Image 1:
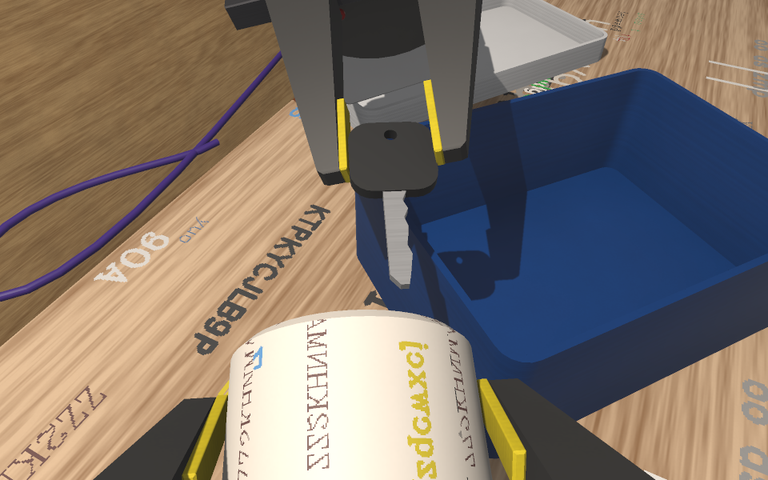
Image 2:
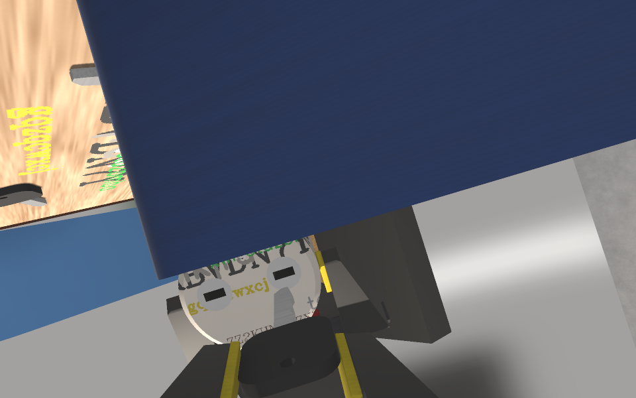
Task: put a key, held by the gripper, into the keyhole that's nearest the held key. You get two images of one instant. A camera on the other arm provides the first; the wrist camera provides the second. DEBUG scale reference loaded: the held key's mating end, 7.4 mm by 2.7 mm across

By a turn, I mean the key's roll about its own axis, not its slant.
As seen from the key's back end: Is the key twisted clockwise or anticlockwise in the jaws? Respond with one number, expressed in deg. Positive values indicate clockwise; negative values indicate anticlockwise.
-14
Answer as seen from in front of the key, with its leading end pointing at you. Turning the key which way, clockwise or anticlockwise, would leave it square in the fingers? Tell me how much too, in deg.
anticlockwise, 14°
